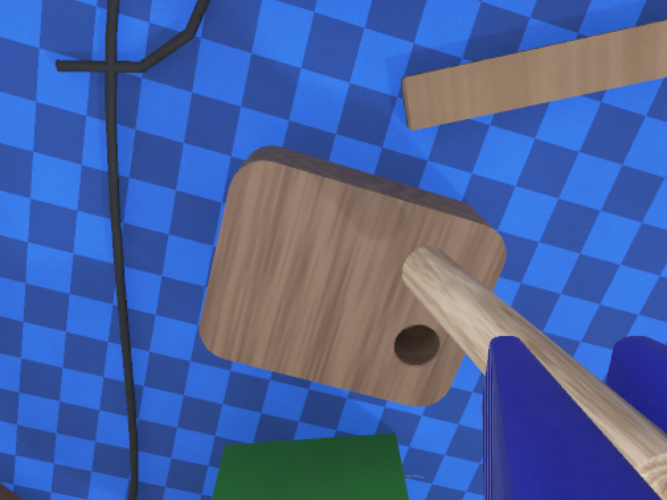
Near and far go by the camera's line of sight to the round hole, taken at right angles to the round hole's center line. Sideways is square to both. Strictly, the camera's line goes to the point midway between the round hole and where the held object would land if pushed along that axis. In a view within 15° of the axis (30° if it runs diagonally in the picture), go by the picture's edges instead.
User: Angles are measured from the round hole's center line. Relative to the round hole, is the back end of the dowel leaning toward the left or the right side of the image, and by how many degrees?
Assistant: Toward the right side, 9 degrees

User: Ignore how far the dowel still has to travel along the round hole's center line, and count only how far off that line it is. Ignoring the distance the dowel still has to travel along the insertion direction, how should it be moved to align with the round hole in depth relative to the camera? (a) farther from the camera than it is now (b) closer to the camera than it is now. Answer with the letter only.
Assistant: a

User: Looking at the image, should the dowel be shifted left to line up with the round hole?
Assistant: Yes
